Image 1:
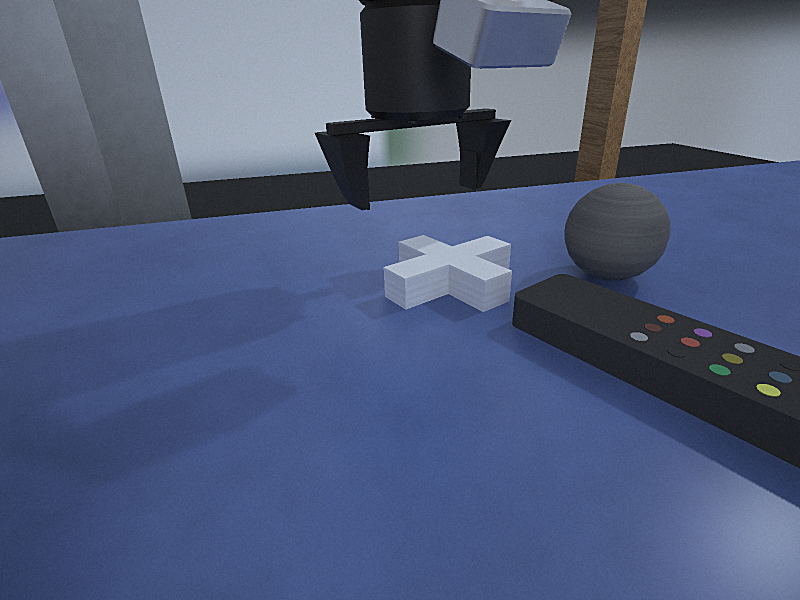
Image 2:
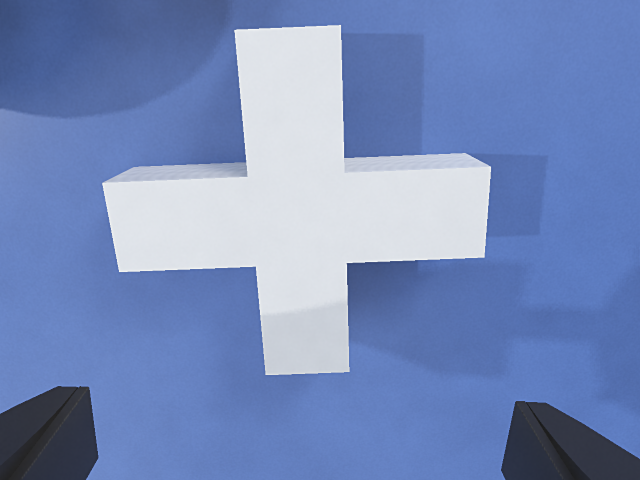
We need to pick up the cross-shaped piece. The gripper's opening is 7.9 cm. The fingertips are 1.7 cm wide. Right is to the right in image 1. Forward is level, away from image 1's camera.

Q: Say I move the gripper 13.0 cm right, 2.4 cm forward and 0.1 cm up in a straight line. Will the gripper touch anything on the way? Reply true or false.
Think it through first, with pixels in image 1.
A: Path of the gripper's tip: (418, 196) to (604, 180)
Height above the table: 5.1 cm to 5.2 cm
Nothing is in the way.
Answer: false
